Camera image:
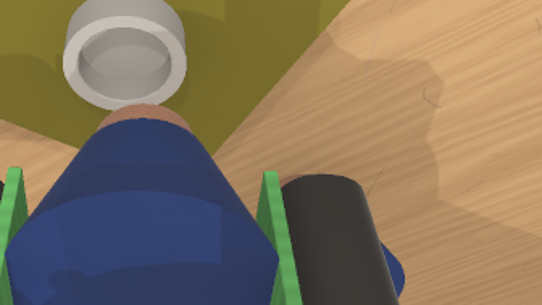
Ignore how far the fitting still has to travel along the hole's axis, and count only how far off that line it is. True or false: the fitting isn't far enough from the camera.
False
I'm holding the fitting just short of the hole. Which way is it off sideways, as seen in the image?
Right.
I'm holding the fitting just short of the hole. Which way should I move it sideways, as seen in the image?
Left.
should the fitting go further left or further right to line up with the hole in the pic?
further left
